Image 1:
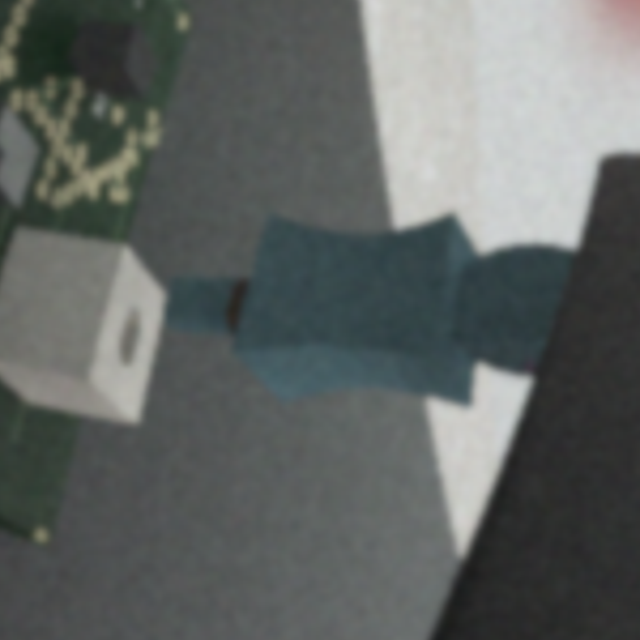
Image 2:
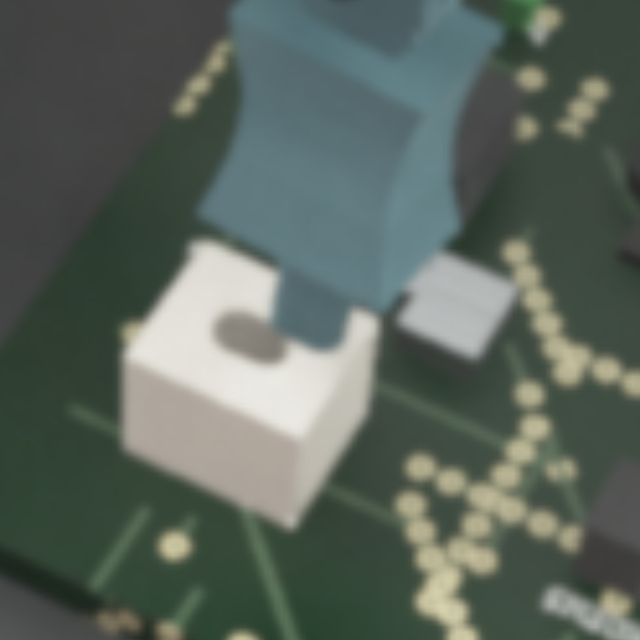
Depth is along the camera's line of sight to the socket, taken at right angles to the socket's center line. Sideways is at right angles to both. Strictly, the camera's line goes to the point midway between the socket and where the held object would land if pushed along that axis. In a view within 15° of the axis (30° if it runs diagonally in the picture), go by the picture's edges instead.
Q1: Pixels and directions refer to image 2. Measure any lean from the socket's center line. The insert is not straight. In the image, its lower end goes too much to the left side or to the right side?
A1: left

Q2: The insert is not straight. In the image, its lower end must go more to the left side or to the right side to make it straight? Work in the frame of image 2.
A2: right

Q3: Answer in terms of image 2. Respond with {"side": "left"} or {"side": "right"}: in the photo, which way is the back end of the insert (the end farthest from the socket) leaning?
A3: {"side": "right"}

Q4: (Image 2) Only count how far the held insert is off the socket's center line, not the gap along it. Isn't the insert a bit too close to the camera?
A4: Yes

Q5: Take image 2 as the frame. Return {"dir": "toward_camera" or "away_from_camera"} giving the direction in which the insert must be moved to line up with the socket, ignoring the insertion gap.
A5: {"dir": "away_from_camera"}

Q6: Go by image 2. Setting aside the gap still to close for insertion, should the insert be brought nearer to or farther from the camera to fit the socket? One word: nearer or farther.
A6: farther

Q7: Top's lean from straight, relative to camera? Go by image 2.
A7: 9° away from the camera.

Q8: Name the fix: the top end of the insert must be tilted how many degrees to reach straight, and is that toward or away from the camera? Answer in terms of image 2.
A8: 9 degrees toward the camera

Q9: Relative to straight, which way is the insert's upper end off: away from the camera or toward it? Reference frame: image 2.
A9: Its upper end is off away from the camera.

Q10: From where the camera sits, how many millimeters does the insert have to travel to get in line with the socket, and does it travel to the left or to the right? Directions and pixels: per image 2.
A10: 3 mm, to the left

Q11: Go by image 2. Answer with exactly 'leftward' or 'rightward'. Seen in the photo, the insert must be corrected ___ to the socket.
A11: leftward
